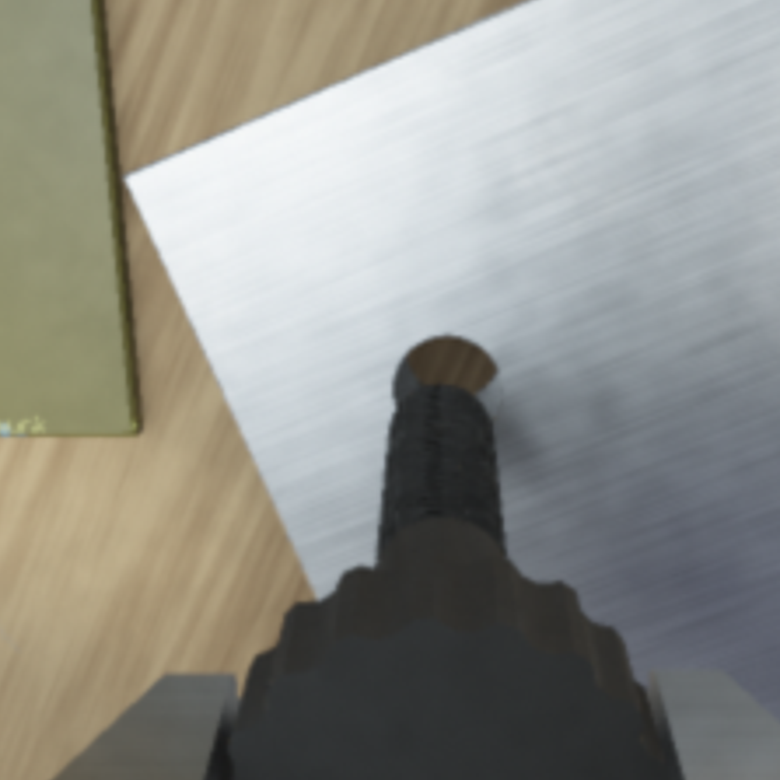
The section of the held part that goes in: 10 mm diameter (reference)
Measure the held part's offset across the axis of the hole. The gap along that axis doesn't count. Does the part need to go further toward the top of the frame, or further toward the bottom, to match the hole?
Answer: Further toward the top
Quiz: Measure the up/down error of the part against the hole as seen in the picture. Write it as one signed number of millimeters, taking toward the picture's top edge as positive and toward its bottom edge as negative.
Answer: -1.9 mm
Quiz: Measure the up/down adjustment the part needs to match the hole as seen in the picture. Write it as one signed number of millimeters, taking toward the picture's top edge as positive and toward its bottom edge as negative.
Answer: +1.9 mm
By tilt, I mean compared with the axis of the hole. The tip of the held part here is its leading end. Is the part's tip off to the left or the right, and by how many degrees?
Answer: The left, 3°
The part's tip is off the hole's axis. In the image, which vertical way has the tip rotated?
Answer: Up
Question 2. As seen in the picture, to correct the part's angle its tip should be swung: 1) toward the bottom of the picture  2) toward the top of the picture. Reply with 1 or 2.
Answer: 1
